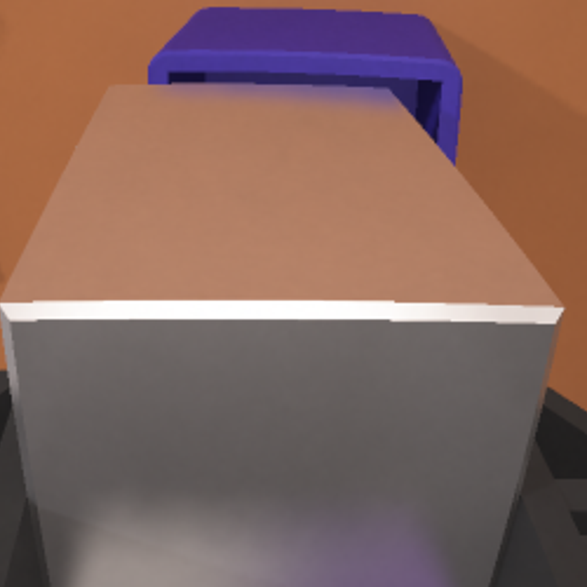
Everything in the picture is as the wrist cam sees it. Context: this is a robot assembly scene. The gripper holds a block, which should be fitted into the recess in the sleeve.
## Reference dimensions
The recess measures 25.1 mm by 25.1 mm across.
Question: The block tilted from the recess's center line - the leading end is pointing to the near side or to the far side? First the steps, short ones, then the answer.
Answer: Leading end at (247, 210)
30 mm back along its center line: (264, 384)
If it were straight, that would be at (197, 399)
The difference has a component of 24.2 px to the near side
At about 13.44 px/mm, that's 24.2 / 13.44 = 1.8 mm
Its tail end leans asin(1.8 / 30) = 3° that way, so its leading end points to the far side
So: far side

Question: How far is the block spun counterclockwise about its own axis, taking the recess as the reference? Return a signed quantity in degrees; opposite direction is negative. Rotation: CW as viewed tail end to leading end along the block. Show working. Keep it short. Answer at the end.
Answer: Across its leading end, its midline runs from (121, 211) to (371, 212)
Matched to the recess, that would run from (122, 213) to (371, 210)
So it's rolled about 1° clockwise
So: -1

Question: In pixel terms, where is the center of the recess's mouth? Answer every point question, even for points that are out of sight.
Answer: (301, 199)

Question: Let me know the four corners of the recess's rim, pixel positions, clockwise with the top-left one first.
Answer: (167, 71), (442, 81), (419, 319), (178, 306)

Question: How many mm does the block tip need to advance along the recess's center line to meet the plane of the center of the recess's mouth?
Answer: 5.3 mm

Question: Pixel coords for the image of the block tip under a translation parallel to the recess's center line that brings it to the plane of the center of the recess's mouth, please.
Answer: (252, 190)
